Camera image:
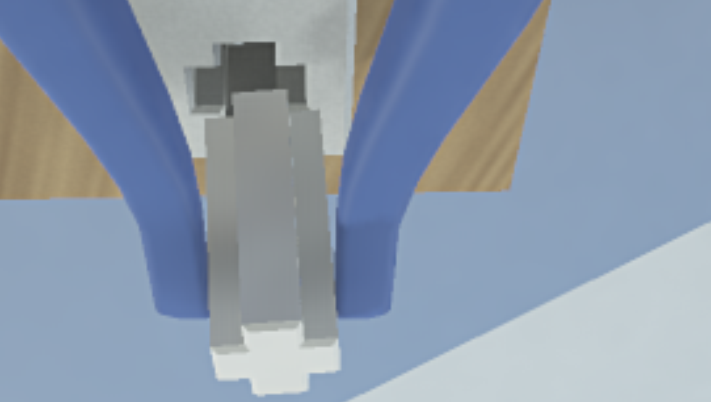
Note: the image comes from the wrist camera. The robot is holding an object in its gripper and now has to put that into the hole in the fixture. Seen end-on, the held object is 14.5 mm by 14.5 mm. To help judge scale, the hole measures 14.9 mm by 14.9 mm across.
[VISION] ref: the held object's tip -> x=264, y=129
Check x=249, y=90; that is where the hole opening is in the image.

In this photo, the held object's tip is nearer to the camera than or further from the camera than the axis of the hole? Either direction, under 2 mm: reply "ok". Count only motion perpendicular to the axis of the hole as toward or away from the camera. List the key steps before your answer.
Tip at x=264, y=129, hole at x=249, y=90
Gap along the axis ≈ 6.9 mm
Pushed straight in, it lands at x=264, y=88
Its miss has a component of 2.0 px nearer to the camera
Scale that way ≈ 5.56 px/mm
Offset = 2.0 / 5.56 = 0.4 mm
Answer: ok
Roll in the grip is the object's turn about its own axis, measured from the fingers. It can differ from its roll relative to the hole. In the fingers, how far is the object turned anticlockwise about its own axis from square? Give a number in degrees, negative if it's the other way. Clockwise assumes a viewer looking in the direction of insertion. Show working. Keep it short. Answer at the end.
Across its tip, its midline runs from x=213, y=133 to x=315, y=124
Square in the fingers, that would run from x=212, y=131 to x=315, y=126
So it's rolled about 3° anticlockwise
Answer: 3
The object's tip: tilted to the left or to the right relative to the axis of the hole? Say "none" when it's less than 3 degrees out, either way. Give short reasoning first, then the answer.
Tip at x=264, y=129
30 mm back along its center line: x=274, y=322
If it were straight, that would be at x=265, y=325
The difference has a component of 8.7 px to the right
At about 8.53 px/mm, that's 8.7 / 8.53 = 1.0 mm
Its tail end leans asin(1.0 / 30) = 2° that way, so its tip points to the left
Answer: none
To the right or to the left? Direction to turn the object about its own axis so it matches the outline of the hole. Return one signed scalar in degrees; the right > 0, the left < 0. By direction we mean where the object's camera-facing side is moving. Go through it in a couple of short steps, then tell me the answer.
Across its tip, its midline runs from x=213, y=133 to x=315, y=124
Matched to the hole, that would run from x=212, y=131 to x=315, y=126
So it's rolled about 3° to the left
Answer: 3
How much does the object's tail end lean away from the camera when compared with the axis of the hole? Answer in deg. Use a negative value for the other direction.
-1
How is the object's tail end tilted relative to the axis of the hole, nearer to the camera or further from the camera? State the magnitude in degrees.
nearer, 1 degree
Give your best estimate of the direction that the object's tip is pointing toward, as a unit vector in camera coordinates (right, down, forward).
[-0.06, -0.88, 0.46]
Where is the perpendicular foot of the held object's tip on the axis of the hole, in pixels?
x=249, y=130
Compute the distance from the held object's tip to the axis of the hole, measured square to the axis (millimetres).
1.9 mm
